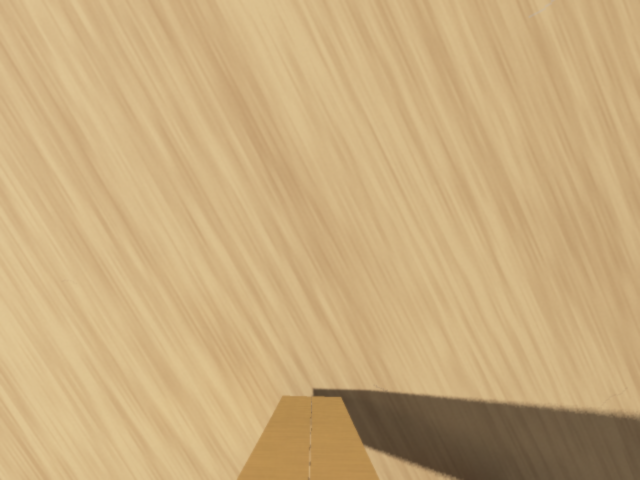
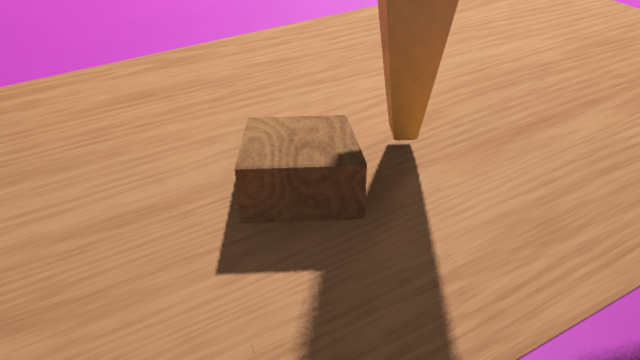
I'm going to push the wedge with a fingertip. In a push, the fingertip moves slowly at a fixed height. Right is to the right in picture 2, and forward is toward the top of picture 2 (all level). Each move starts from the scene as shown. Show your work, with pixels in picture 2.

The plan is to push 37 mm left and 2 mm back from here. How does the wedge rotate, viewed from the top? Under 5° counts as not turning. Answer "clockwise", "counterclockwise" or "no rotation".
Center of mass: (299, 161)
Path: (402, 133) to (322, 136)
Looking along the push, its line passes 26 mm right of the center of mass.
Pushing on the right turns it counterclockwise.
Answer: counterclockwise

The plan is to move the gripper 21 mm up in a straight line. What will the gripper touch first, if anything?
Path of the gripper's tip: (402, 133) to (406, 91)
Height above the table: 5 mm to 27 mm
Nothing is in the way.
Answer: Nothing

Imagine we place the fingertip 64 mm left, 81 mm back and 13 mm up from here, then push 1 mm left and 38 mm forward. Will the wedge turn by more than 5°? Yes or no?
Center of mass: (299, 161)
Path: (244, 219) to (252, 160)
Looking along the push, its line passes 18 mm left of the center of mass.
Pushing on the left turns it clockwise.
Answer: Yes

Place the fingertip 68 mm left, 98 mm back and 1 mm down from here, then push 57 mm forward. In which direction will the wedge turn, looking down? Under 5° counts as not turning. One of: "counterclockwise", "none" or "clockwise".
Center of mass: (299, 161)
Path: (230, 284) to (246, 186)
Looking along the push, its line passes 21 mm left of the center of mass.
Pushing on the left turns it clockwise.
Answer: clockwise

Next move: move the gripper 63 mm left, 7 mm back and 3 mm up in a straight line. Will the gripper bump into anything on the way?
Path of the gripper's tip: (402, 133) to (264, 137)
Height above the table: 5 mm to 8 mm
After 19 mm, a finger hits the wedge at (352, 132).
Answer: Yes
